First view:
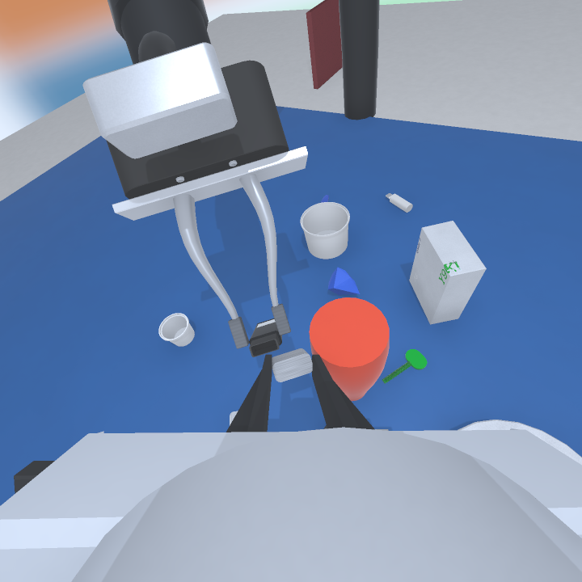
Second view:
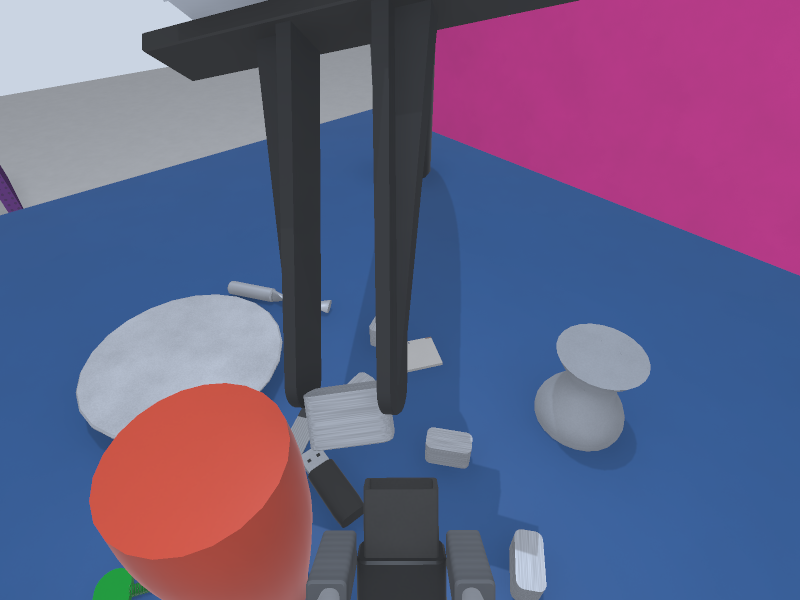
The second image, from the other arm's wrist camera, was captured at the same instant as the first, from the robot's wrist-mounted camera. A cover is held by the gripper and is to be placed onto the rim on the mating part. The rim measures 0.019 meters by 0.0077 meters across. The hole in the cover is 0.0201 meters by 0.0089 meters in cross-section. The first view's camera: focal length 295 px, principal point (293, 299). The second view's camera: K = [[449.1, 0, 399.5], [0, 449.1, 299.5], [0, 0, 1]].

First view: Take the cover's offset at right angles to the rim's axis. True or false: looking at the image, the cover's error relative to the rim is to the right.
True
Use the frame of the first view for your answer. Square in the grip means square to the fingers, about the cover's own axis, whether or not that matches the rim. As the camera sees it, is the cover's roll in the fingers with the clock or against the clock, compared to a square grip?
against the clock
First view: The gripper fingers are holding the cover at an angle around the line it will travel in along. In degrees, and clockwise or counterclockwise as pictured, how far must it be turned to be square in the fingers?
16 degrees, clockwise
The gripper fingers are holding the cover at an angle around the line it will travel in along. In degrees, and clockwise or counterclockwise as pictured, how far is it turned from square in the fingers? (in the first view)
16 degrees, counterclockwise
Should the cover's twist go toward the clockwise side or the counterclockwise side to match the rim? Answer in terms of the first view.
counterclockwise
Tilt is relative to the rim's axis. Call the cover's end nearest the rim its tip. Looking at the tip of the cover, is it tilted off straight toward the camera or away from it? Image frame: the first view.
Away
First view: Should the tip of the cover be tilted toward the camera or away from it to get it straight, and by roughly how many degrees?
Toward the camera, 3°
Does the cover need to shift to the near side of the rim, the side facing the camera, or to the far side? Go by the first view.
near
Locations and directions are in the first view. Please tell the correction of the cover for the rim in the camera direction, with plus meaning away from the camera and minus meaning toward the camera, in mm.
-6.1 mm
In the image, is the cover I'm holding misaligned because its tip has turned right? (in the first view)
No
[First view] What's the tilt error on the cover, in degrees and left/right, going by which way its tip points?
7° left
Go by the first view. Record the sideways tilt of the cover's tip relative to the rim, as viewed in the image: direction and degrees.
Left, 7°
